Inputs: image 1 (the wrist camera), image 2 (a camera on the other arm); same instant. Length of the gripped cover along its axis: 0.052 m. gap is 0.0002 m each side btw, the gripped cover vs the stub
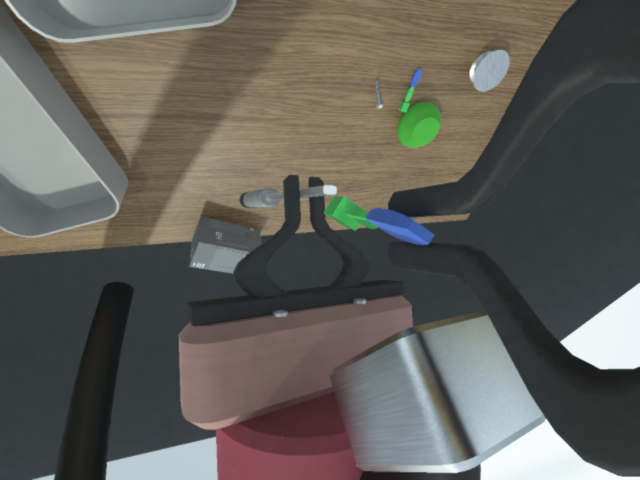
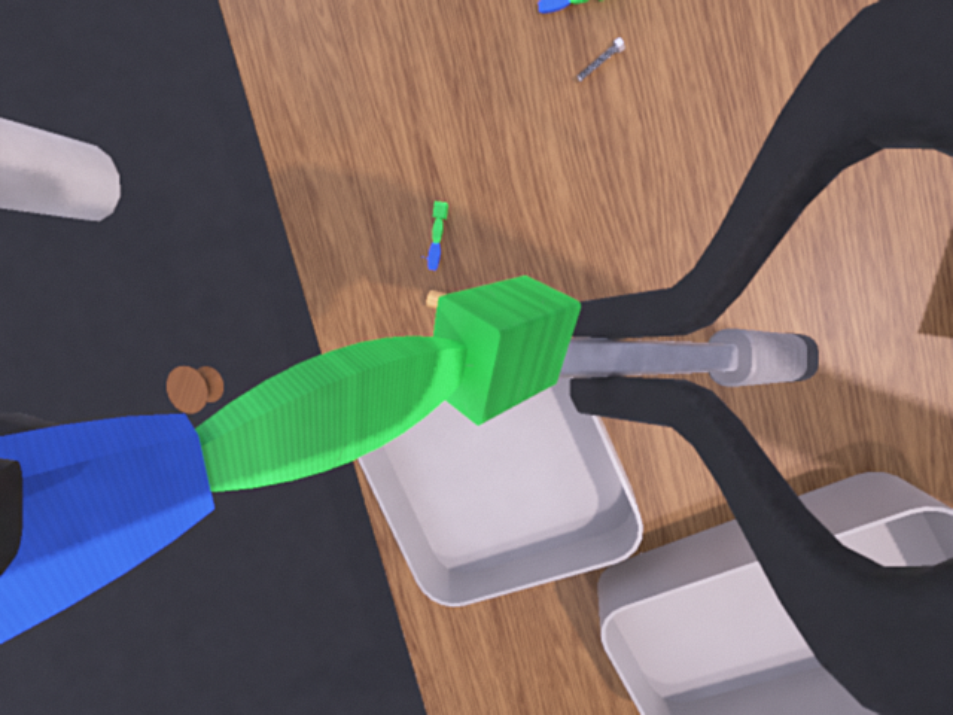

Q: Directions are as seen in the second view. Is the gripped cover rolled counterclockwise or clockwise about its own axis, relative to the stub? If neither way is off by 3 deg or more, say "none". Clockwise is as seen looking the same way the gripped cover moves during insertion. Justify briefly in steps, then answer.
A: Across its leading end, its midline runs from (530, 368) to (552, 287)
Matched to the stub, that would run from (549, 374) to (532, 283)
So it's rolled about 30° clockwise
Answer: Clockwise
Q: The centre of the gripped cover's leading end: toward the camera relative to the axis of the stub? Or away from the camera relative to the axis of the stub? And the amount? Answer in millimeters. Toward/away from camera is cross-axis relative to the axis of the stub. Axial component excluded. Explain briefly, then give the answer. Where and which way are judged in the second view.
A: The second view: leading end at (541, 330), stub at (507, 357)
The first view: leading end at (339, 211), stub at (330, 189)
Let g be the gap along the axis, d the offset away from the second view's camera, and s the offset downward in the second view
s ≈ -3.1 mm
In the second view it looks -3.4 mm out along the axis: 0.74 g + 0.67 d + 0.03 s = -3.4
In the first view it looks 7.7 mm across the axis (down is positive): -0.98 d - 0.2 s = 7.7
Solving: g = 2.1 mm, d = -7.2 mm
Answer: Toward, 7.2 mm
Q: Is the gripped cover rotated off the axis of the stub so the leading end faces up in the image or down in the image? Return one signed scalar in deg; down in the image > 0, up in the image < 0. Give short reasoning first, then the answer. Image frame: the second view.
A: Leading end at (541, 330)
30 mm back along its center line: (224, 453)
If it were straight, that would be at (192, 310)
The difference has a component of 139.0 px down in the image
At about 17.11 px/mm, that's 139.0 / 17.11 = 8.1 mm
Its tail end leans asin(8.1 / 30) = 16° that way, so its leading end points up in the image
Answer: -16
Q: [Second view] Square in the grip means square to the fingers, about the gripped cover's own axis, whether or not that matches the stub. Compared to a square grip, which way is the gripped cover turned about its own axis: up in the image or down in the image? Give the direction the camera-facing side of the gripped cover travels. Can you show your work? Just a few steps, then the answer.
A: Across its leading end, its midline runs from (530, 368) to (552, 287)
Square in the fingers, that would run from (550, 374) to (531, 283)
So it's rolled about 31° down in the image
Answer: Down
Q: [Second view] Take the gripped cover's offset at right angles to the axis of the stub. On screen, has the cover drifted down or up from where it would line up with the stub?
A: Up
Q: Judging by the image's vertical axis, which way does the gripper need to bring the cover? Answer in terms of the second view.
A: Down
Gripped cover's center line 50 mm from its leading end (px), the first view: (415, 230)
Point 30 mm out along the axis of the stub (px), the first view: (388, 182)
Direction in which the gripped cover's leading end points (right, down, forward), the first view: [-0.23, -0.17, 0.96]
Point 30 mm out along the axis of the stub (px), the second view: (214, 357)
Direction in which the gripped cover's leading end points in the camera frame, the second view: [0.70, -0.27, 0.66]
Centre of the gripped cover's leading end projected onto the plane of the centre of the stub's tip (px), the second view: (555, 330)
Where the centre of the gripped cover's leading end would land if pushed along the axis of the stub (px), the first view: (336, 211)
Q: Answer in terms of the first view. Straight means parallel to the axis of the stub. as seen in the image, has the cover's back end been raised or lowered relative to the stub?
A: it's been lowered.
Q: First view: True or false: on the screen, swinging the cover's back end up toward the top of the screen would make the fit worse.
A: False
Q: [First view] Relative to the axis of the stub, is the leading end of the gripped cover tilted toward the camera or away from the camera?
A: Away
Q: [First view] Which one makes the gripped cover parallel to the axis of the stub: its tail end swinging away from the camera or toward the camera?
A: Away
